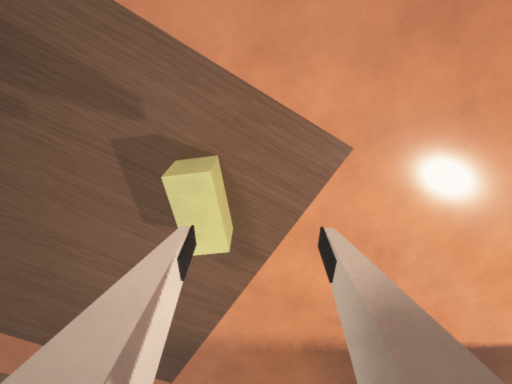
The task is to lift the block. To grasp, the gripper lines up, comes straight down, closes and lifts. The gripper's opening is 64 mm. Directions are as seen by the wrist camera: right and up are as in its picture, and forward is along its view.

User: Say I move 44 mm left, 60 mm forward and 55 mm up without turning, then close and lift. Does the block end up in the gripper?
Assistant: No
